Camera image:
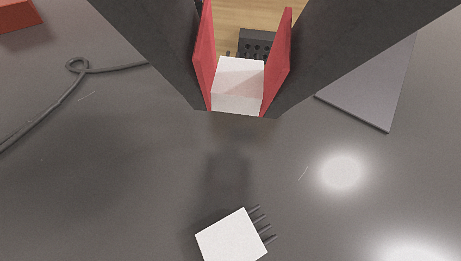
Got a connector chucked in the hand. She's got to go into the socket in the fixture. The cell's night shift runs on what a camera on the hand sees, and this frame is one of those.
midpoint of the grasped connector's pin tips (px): [242, 58]
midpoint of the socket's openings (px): [261, 52]
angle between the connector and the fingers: 68 degrees
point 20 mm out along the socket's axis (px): [260, 78]
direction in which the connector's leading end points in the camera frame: [0.13, -0.79, 0.60]
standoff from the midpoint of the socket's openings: 5.3 mm
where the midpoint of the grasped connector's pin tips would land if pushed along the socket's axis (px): [242, 52]
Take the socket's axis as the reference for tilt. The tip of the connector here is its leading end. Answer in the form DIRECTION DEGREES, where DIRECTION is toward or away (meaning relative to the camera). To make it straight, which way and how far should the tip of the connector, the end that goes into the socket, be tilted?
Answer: toward 3
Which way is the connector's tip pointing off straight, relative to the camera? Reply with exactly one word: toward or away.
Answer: away
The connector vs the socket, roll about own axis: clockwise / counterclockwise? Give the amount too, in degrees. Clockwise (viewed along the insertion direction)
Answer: 0 degrees
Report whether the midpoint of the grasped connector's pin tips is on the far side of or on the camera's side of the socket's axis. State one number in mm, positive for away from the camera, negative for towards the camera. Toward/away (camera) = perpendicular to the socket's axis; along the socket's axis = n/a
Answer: 0.0
